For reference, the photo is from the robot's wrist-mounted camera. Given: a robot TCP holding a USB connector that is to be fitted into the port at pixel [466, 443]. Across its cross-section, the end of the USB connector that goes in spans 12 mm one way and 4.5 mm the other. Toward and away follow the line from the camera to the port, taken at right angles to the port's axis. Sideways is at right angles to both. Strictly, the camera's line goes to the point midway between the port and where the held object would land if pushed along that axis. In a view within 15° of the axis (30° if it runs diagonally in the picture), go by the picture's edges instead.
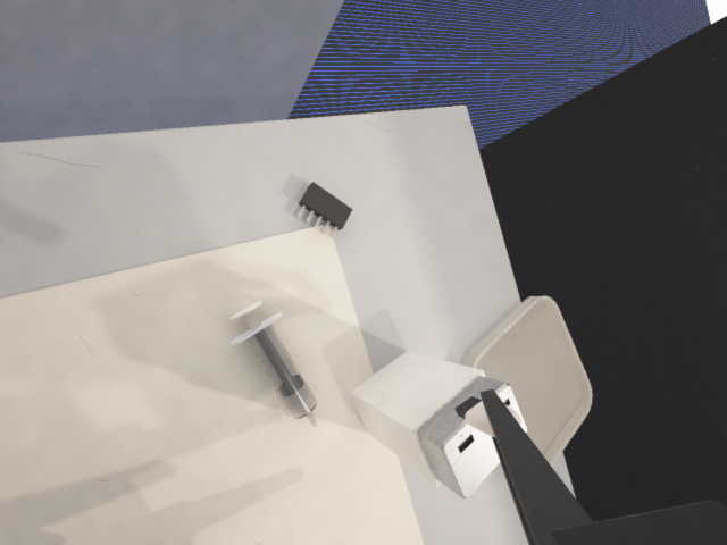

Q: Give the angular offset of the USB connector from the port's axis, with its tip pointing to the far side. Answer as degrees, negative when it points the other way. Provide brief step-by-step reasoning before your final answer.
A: Tip at (464, 406)
10 mm back along its center line: (476, 410)
If it were straight, that would be at (479, 411)
The difference has a component of 3.4 px to the near side
At about 1.49 px/mm, that's 3.4 / 1.49 = 2.3 mm
Its tail end leans asin(2.3 / 10) = 13° that way, so its tip points to the far side
Answer: 13
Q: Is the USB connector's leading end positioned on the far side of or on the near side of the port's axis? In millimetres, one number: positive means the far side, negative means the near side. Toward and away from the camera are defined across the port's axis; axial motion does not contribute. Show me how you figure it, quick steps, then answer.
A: Tip at (464, 406), port at (466, 443)
Gap along the axis ≈ 11.5 mm
Pushed straight in, it lands at (449, 399)
Its miss has a component of 29.3 px to the near side
Scale that way ≈ 1.34 px/mm
Offset = 29.3 / 1.34 = 21.9 mm
Answer: -21.9
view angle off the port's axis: 49°
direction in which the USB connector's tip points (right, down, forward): [-0.25, 0.16, 0.95]
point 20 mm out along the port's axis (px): (495, 459)
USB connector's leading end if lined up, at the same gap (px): (482, 452)
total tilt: 13°
